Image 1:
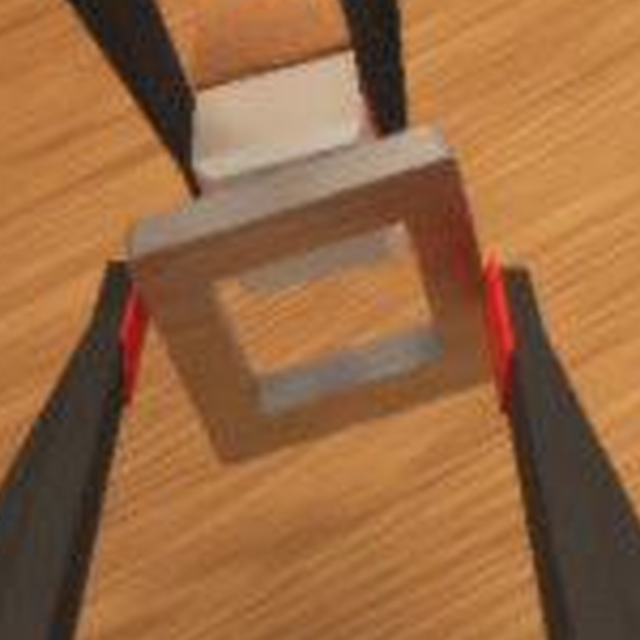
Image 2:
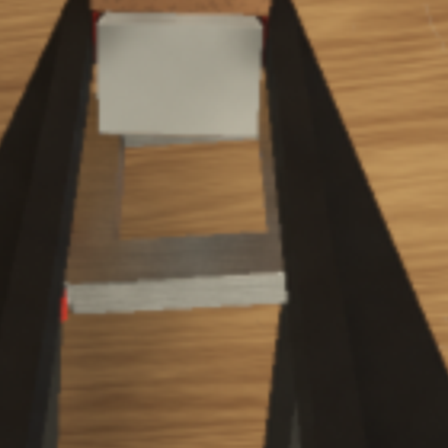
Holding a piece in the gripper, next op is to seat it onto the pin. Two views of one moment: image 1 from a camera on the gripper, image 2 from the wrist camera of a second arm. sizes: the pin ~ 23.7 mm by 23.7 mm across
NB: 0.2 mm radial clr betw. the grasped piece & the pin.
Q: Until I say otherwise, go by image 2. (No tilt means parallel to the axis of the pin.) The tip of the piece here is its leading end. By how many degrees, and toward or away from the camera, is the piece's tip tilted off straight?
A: 8.0 degrees, toward the camera.

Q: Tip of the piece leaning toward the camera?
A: Yes

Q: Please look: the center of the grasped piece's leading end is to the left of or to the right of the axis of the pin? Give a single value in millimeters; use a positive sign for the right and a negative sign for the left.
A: 2

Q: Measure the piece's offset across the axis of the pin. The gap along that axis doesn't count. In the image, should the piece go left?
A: Yes

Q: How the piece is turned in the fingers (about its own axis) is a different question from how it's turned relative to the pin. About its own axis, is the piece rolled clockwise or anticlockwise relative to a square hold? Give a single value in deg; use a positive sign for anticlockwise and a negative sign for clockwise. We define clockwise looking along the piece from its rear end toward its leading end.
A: 15.1

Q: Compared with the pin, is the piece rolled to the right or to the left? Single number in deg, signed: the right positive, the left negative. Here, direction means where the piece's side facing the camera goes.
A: 0.5

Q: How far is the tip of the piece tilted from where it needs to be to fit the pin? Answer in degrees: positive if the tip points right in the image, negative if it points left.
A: -6.1°

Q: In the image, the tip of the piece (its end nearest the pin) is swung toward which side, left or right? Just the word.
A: left

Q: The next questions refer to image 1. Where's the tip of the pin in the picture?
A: x=301, y=219

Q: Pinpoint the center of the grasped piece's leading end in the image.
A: x=321, y=284

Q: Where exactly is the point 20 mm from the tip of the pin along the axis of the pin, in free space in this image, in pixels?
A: x=307, y=315

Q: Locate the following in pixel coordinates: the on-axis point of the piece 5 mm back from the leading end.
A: x=328, y=313

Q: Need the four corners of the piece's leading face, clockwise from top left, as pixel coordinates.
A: x=119, y=222, x=440, y=119, x=495, y=339, x=216, y=429

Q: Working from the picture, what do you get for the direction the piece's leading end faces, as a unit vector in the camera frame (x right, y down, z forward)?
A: [-0.18, -0.54, 0.82]

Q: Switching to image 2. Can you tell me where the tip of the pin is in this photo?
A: x=178, y=94

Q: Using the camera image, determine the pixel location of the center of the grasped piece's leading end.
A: x=189, y=172

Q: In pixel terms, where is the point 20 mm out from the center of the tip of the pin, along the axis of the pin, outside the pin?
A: x=176, y=194

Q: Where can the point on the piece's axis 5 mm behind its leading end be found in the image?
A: x=191, y=193

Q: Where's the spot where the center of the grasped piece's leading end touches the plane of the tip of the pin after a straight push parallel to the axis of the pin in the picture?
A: x=191, y=96

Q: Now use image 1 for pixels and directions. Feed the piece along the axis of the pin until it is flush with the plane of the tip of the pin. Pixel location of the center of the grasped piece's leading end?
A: x=315, y=214

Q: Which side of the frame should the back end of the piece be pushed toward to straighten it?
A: Left

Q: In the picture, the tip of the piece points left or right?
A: left
